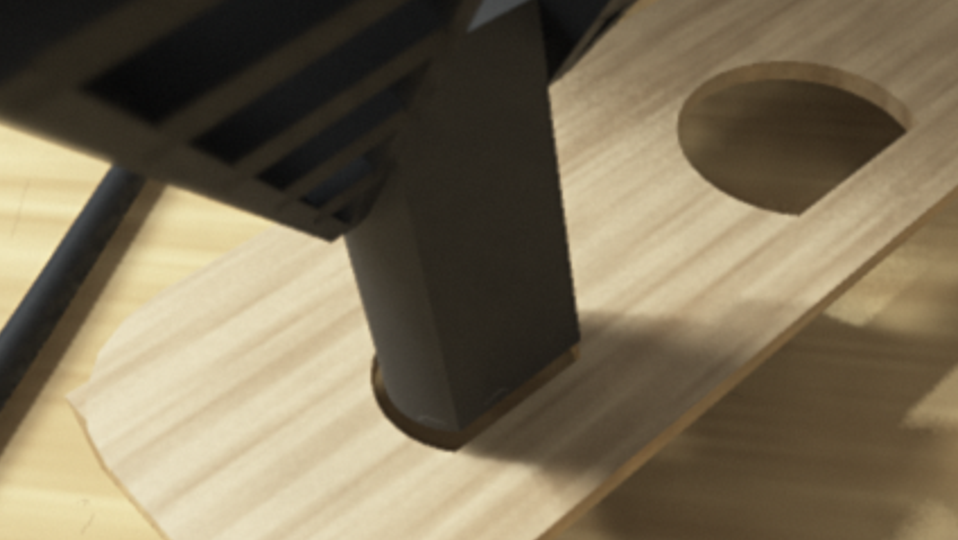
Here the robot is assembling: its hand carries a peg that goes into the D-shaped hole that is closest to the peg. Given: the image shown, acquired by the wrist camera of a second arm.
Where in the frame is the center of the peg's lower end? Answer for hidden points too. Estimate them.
[483, 360]

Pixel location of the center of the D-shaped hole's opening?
[476, 367]

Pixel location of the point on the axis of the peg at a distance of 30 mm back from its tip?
[435, 123]

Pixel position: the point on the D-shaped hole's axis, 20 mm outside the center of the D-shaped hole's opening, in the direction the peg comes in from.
[467, 238]

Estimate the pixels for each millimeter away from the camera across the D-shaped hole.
6.8

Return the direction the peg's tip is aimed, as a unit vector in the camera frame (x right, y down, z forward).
[0.12, 0.76, 0.64]

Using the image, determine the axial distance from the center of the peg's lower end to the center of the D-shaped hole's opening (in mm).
2 mm

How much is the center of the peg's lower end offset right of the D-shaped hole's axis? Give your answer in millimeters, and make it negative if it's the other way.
1

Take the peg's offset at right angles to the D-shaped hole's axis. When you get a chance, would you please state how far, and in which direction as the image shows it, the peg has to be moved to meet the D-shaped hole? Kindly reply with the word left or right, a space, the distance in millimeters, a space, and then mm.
left 1 mm

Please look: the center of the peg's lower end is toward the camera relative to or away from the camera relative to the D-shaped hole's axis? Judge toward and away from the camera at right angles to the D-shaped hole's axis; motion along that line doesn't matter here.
toward

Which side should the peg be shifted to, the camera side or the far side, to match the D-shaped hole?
The far side, 1 mm.

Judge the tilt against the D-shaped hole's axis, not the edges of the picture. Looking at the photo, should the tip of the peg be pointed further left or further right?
It should be pointed further left.

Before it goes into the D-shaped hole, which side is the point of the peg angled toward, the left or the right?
It's angled toward the right.

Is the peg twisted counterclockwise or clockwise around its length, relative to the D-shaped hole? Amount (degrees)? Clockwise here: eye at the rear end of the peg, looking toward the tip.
counterclockwise, 1.0°

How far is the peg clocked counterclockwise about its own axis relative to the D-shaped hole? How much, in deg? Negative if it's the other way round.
1.0

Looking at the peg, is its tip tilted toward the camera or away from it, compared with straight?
toward

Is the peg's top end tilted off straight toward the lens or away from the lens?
Away from the lens, 8.9 degrees.
